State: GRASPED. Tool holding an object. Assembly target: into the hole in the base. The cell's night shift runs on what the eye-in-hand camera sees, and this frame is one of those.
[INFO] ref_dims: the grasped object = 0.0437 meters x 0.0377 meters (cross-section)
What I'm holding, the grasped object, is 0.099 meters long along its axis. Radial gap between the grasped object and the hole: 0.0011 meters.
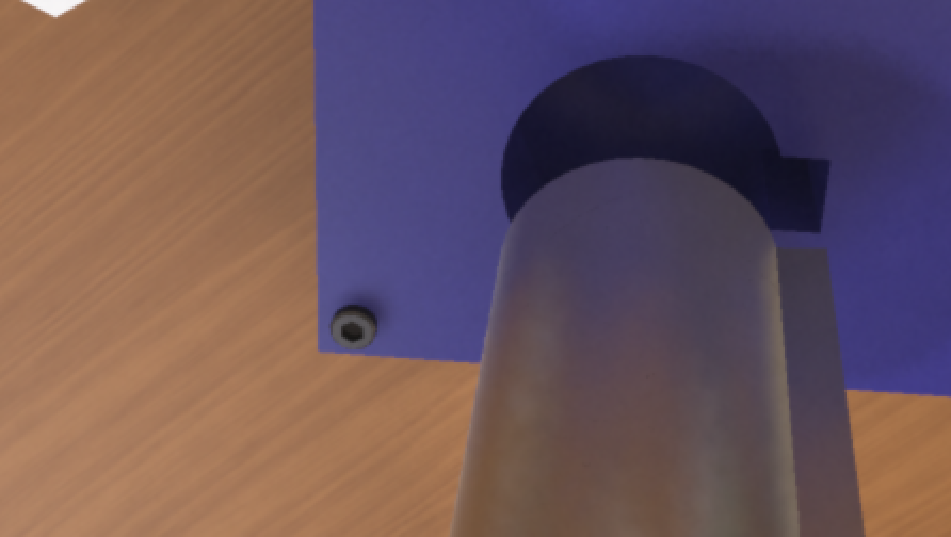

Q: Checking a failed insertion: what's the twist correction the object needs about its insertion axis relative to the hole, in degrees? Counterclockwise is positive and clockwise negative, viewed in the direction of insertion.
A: -4.2°

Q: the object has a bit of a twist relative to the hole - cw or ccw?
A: ccw

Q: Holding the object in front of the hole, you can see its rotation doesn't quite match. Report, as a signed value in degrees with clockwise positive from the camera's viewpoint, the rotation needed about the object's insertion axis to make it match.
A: +4.2 degrees

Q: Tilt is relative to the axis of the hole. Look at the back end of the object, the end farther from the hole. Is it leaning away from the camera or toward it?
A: Away

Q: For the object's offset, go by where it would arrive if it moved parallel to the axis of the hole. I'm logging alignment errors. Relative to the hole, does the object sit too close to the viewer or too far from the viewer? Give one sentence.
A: It sits too far from the viewer.

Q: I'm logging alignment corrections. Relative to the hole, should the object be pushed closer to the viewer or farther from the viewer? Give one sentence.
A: It should be pushed closer to the viewer.
